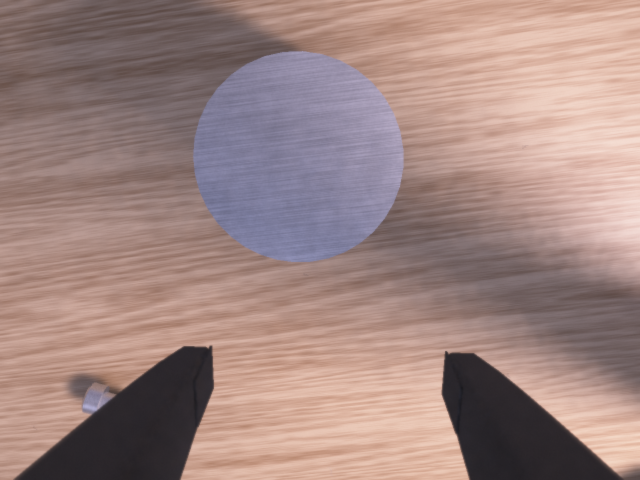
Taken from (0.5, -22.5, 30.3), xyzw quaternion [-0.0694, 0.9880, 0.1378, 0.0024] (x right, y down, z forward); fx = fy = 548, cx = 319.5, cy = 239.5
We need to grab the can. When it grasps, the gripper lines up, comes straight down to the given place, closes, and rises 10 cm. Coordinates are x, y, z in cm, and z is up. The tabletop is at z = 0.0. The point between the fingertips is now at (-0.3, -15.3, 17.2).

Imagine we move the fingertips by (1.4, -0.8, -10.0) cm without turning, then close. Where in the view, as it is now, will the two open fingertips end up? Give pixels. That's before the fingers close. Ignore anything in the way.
(230, 232) and (370, 235)

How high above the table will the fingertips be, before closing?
7.2 cm

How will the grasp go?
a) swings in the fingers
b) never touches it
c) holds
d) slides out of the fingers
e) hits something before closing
d

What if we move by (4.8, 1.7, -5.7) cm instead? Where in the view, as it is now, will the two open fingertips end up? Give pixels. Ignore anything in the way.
(113, 314) and (276, 318)

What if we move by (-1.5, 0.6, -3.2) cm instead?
(278, 342) and (466, 347)

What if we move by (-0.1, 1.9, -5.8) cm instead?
(245, 336) and (406, 340)

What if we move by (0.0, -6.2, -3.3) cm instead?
(254, 124) and (463, 127)

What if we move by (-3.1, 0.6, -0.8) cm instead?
(325, 385) and (542, 391)

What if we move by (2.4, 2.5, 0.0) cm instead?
(118, 435) and (337, 441)

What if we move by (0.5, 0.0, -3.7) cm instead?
(221, 309) and (405, 313)

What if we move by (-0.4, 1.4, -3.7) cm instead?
(244, 351) and (424, 355)
